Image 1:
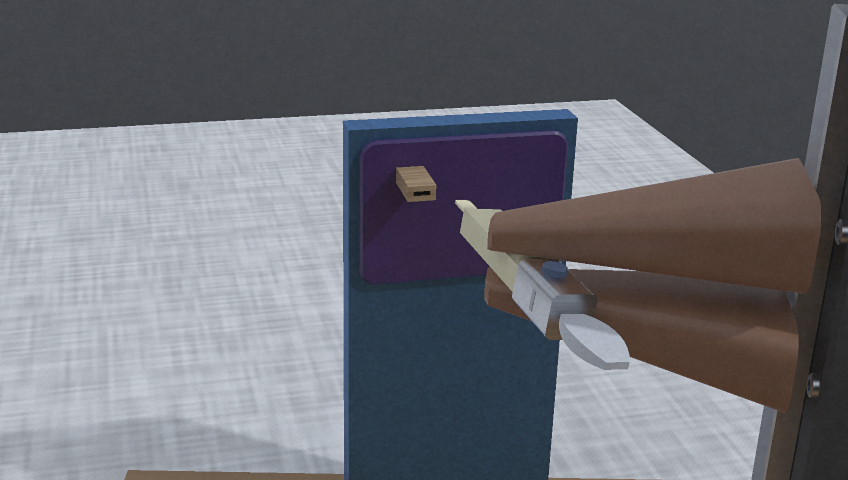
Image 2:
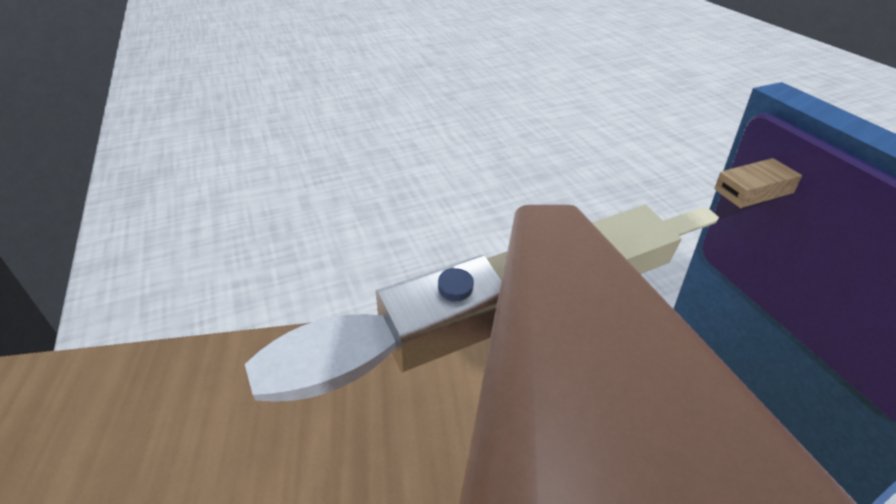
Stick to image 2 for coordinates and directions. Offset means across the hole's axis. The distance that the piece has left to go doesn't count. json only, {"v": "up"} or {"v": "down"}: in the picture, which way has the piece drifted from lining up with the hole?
{"v": "down"}

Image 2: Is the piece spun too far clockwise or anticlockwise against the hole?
clockwise

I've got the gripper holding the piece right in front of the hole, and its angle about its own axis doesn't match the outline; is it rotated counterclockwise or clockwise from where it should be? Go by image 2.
It's rotated 7.7° clockwise from where it should be.

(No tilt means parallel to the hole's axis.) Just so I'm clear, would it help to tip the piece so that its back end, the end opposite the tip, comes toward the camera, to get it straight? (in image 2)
No

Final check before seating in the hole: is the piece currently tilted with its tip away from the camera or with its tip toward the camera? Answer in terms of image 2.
It is tilted with its tip 3.5° away from the camera.

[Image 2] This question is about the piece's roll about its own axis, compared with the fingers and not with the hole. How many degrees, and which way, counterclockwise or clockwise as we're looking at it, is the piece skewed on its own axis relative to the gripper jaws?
7.0 degrees clockwise

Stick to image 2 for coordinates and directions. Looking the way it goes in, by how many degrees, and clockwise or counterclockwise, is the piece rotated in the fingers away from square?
It's rotated 7.0° clockwise away from square.

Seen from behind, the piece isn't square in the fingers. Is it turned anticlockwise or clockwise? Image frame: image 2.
clockwise

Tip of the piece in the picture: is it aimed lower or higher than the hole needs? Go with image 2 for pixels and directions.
higher

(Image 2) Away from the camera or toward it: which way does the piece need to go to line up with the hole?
away
